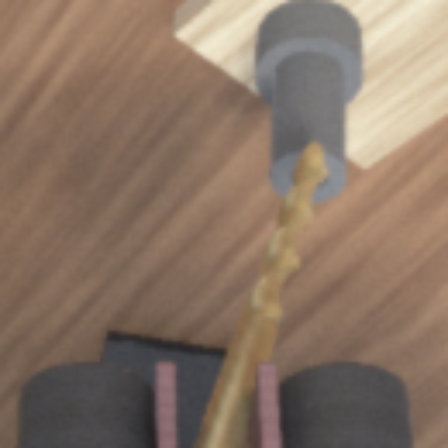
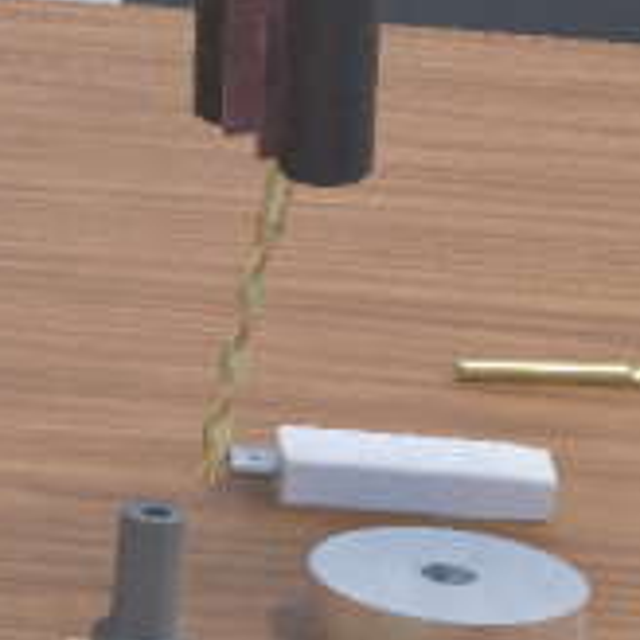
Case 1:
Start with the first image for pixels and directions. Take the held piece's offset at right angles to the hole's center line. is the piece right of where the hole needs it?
yes
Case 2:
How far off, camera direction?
6.4 mm too close to the camera.
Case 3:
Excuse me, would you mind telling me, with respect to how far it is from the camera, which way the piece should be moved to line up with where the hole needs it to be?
Farther from the camera
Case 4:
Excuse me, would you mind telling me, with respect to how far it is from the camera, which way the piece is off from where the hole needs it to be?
Too near the camera
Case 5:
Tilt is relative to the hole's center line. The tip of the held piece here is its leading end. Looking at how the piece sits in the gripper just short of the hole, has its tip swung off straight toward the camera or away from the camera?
Its tip has swung 17° away from the camera.
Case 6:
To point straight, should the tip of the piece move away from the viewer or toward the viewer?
toward
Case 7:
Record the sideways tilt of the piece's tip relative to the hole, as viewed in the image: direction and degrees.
Right, 9°
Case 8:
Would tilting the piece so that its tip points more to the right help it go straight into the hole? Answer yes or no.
no
